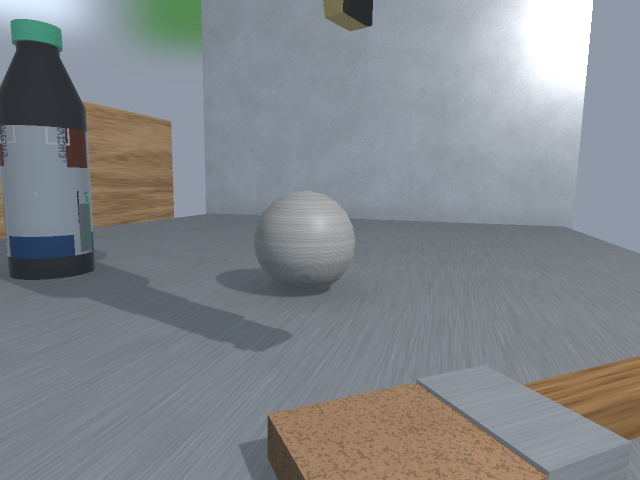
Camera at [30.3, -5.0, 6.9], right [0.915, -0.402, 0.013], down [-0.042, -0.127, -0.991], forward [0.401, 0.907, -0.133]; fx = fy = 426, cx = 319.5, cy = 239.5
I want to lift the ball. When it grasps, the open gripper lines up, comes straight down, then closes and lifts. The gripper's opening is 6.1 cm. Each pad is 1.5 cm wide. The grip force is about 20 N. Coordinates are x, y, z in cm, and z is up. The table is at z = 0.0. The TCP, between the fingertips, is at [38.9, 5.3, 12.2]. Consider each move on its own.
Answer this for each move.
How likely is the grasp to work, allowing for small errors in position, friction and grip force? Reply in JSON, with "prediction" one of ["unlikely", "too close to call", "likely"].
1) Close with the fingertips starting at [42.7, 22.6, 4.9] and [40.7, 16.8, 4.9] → {"prediction": "too close to call"}
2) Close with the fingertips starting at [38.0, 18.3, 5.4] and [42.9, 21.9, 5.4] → {"prediction": "unlikely"}
